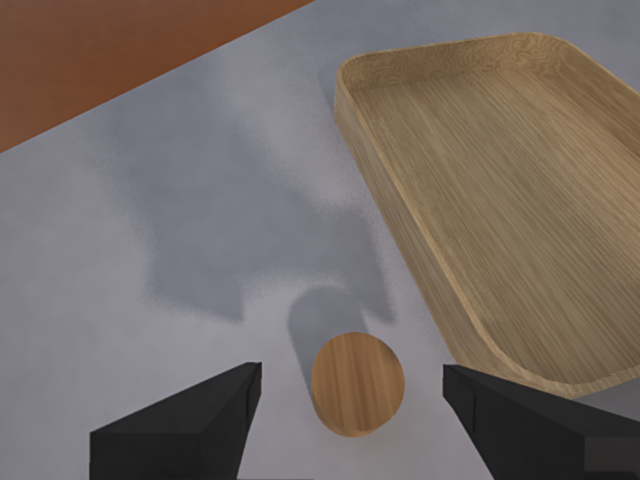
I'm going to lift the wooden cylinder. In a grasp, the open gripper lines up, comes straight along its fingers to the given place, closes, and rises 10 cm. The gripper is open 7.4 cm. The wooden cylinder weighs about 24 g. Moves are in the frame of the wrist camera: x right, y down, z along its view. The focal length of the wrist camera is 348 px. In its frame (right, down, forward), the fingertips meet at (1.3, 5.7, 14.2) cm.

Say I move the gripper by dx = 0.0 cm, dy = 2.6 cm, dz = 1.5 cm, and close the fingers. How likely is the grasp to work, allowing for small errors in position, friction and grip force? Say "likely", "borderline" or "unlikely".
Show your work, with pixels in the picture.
Open fingertips: (267, 422) and (431, 424)
Their height above the table: 1.3 cm
Way in: clear.
The fingers overlap it by 1.7 cm from their tips.
Width at the pads: 4.0 cm
Once gripped, the pads press on it head-on.
Weight: about 24 g
Center of mass: (354, 385)
The pads can hold that.
Answer: likely

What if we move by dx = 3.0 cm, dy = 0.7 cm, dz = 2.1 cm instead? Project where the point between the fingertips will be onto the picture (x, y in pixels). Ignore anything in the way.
(412, 376)

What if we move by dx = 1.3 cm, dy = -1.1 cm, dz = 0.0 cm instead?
(383, 352)

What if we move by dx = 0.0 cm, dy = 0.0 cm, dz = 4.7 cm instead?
(344, 344)

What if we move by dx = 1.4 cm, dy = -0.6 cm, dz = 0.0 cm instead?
(387, 363)
